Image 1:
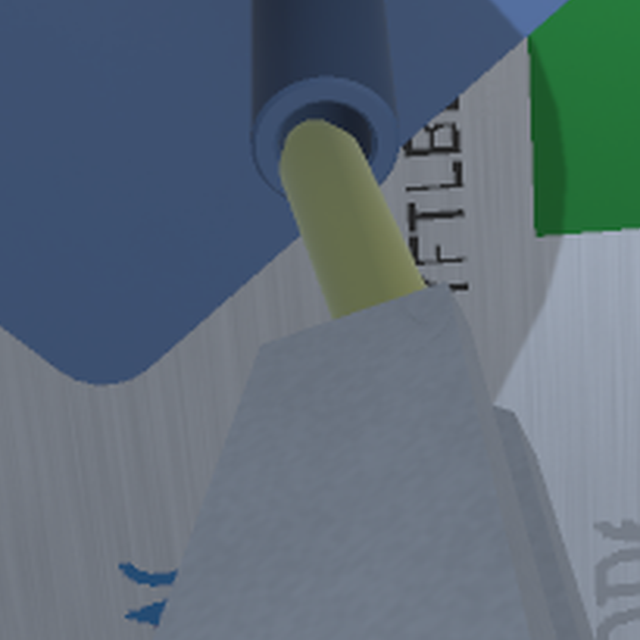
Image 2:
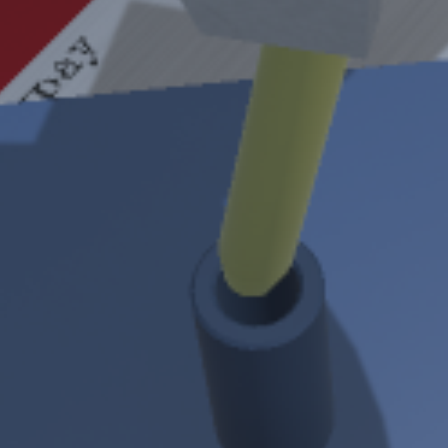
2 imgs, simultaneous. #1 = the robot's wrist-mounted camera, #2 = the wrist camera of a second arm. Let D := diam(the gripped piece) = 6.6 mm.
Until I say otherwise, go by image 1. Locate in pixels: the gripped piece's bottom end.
(313, 146)
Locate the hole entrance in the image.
(325, 145)
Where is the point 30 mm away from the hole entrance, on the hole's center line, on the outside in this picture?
(337, 380)
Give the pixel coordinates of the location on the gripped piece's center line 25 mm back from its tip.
(372, 286)
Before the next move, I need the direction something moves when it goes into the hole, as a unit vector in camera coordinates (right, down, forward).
[-0.06, -0.38, 0.92]
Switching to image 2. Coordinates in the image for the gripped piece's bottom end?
(250, 273)
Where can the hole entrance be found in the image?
(257, 285)
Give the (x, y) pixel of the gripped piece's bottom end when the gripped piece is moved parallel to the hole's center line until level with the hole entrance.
(250, 277)
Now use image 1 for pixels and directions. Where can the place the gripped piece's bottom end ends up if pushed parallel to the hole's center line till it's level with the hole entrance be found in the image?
(313, 143)
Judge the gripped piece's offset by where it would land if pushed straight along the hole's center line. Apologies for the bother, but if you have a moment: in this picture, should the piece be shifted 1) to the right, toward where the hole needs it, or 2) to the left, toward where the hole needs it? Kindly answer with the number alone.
1
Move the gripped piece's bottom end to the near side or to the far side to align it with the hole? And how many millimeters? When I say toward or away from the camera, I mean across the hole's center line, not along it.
Far side, 0.3 mm
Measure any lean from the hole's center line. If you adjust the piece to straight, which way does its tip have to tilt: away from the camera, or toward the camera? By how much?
Toward the camera, 8 degrees
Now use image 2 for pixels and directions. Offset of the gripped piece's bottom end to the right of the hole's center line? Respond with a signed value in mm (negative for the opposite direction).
-0.5
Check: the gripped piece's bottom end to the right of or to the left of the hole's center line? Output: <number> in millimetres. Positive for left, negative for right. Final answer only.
0.5
